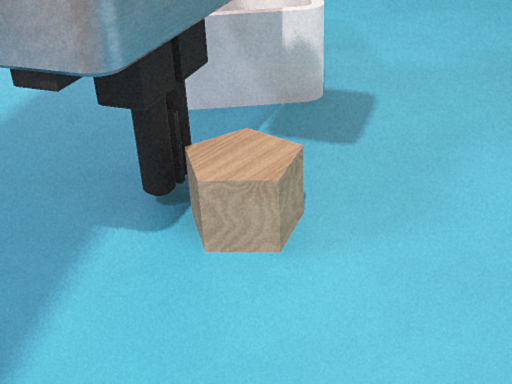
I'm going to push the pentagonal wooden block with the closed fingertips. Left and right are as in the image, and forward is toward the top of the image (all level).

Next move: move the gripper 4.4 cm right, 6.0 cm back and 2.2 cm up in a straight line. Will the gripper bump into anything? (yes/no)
yes
